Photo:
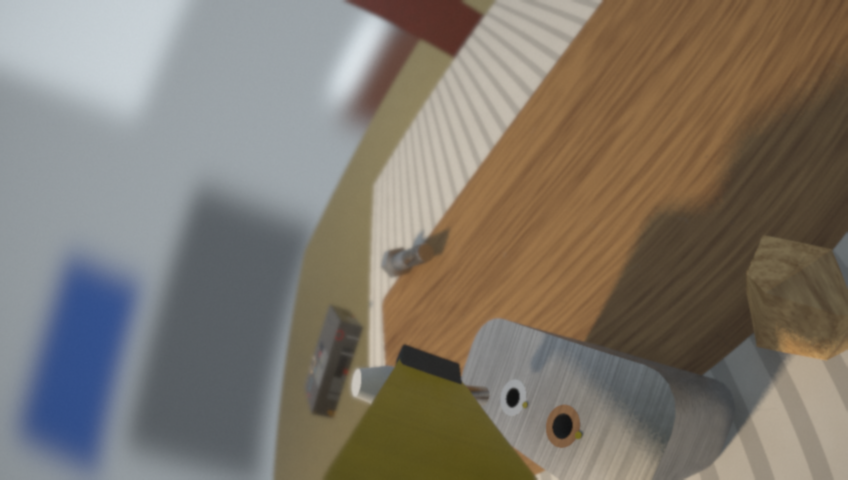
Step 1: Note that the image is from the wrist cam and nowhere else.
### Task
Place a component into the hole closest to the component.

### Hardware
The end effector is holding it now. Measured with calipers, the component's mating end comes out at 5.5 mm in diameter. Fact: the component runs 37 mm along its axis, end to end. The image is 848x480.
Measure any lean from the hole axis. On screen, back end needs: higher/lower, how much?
Higher, 3°
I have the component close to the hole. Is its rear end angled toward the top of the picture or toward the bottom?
Bottom
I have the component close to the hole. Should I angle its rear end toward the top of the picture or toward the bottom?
Top
